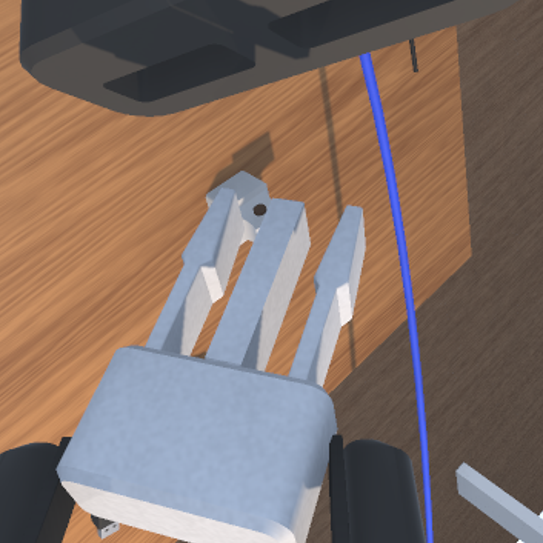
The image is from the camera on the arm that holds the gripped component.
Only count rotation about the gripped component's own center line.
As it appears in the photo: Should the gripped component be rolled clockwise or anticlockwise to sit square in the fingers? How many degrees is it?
clockwise, 6°
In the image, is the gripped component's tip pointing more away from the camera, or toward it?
away
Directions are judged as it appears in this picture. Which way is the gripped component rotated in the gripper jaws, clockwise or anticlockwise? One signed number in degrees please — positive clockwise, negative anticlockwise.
-6
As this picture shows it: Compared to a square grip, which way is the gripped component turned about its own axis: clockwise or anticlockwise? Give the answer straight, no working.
anticlockwise
